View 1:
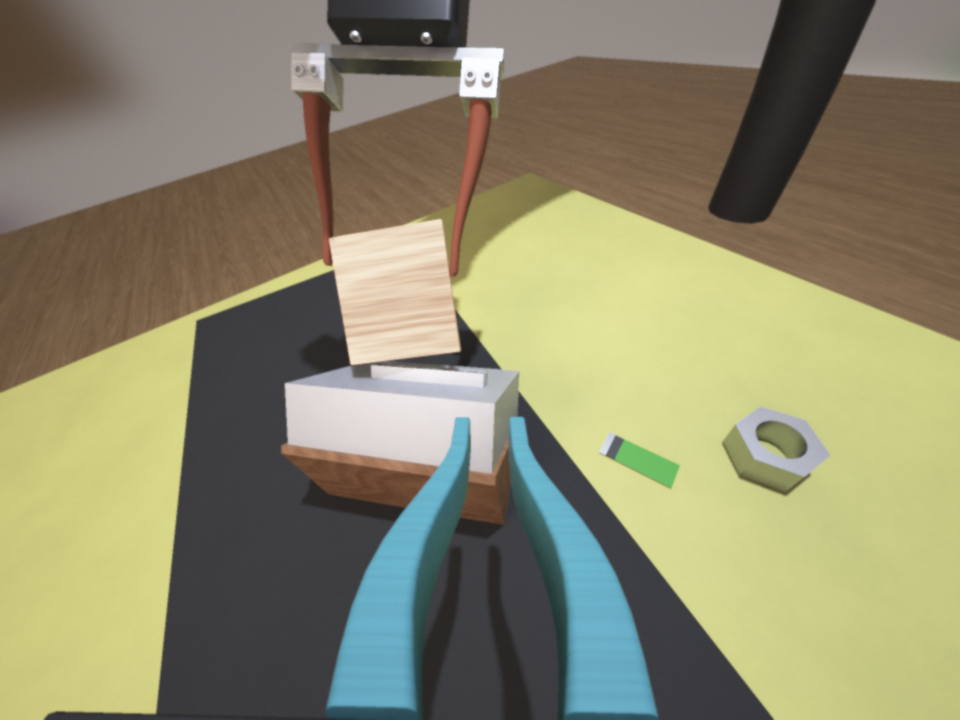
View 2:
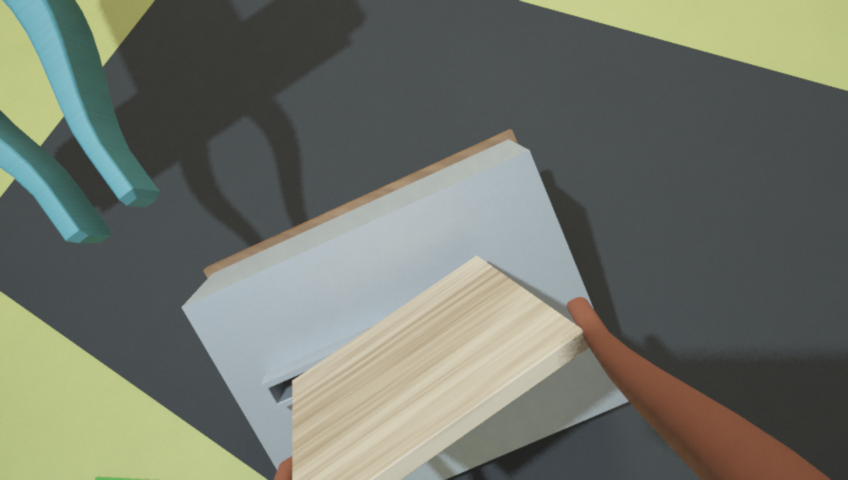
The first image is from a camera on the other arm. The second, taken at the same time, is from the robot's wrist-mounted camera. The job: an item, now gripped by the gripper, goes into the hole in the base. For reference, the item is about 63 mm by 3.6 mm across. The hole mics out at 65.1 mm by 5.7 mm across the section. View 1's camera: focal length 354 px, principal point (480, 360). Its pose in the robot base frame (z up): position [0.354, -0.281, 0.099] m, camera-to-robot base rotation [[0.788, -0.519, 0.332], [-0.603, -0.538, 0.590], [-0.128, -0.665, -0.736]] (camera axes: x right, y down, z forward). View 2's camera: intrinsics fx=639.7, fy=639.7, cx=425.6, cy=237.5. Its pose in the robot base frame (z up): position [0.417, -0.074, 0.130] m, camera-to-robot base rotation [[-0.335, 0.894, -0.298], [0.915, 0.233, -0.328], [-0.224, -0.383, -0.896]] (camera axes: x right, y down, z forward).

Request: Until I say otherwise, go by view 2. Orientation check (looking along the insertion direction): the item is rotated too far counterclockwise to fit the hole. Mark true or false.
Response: True

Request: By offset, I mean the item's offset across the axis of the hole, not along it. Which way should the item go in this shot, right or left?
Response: It should go left.

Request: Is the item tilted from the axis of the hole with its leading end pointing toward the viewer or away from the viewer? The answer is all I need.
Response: away

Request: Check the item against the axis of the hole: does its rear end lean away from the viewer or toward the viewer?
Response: toward

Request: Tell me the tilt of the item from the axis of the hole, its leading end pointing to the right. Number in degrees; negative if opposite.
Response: -8

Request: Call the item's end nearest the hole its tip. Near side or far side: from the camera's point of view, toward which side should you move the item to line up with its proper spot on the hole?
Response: Far side

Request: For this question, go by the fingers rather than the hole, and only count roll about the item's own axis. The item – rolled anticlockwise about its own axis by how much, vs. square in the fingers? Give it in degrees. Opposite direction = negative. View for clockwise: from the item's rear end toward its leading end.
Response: 0
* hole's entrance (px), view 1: (428, 368)
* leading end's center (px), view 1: (405, 358)
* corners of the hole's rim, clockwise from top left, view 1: (375, 364), (380, 363), (484, 371), (481, 373)
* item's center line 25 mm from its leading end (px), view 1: (398, 313)
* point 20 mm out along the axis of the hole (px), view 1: (428, 333)
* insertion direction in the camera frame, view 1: [-0.03, 0.99, 0.15]
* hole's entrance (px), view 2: (370, 353)
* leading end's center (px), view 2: (389, 322)
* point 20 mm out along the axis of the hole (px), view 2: (368, 384)
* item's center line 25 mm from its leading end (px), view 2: (403, 351)
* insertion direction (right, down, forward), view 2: [-0.05, -0.24, 0.97]
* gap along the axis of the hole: 0.0064 m
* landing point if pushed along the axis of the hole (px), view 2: (389, 314)
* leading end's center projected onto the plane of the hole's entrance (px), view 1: (405, 369)

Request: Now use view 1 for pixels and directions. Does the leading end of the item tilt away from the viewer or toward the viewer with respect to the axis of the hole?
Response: toward

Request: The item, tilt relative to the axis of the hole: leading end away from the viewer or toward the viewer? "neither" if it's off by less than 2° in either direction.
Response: toward

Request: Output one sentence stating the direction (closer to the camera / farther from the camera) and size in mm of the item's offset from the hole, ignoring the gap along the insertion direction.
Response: The item is 4.1 mm closer to the camera.

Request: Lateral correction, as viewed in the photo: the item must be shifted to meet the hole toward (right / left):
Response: Right

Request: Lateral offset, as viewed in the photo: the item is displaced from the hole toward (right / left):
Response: Left
